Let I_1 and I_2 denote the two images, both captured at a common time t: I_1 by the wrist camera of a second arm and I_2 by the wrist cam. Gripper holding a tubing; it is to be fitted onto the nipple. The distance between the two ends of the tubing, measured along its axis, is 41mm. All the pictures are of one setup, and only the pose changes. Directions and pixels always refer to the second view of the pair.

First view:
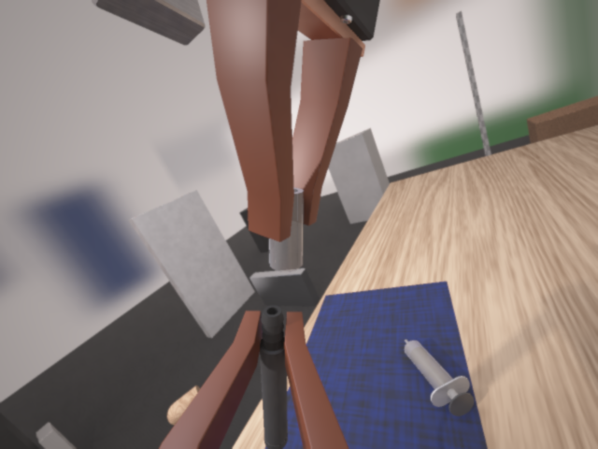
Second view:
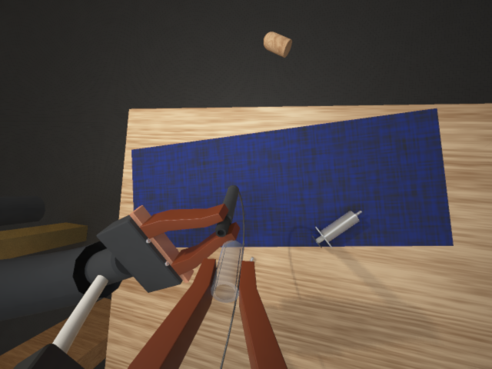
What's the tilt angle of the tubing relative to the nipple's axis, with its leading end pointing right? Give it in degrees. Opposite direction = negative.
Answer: 0.3
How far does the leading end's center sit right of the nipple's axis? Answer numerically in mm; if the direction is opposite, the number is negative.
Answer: 13.3
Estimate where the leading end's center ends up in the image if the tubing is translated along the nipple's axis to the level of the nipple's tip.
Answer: [235, 233]
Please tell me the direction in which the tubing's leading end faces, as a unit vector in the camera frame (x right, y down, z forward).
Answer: [0.06, -0.35, 0.93]

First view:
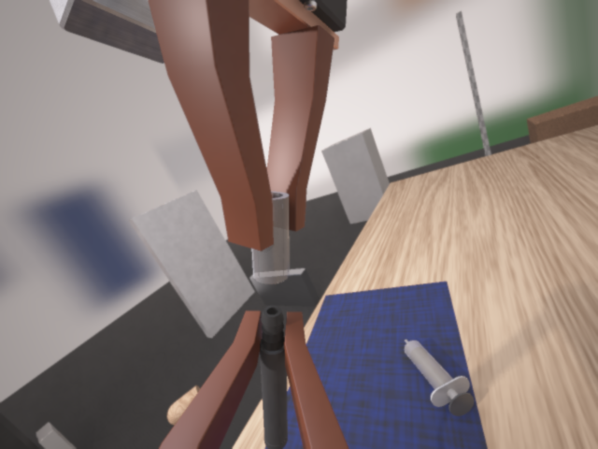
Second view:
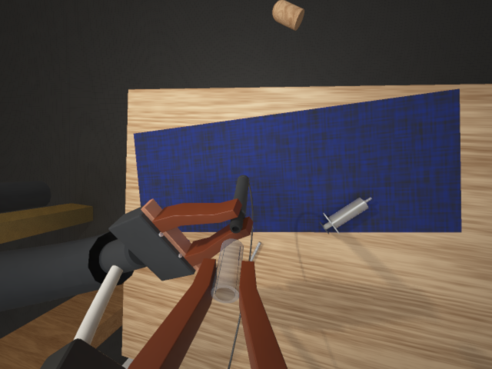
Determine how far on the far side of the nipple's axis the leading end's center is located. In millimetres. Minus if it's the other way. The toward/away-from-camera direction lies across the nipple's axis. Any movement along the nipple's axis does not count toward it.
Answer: 0.0
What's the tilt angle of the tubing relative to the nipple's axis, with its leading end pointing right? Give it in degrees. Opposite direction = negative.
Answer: 0.0
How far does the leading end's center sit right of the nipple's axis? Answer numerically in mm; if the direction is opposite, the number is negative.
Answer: 0.0
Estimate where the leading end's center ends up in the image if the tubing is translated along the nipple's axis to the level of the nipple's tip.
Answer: [235, 229]
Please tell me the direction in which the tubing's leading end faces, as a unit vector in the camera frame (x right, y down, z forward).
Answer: [0.06, -0.45, 0.89]
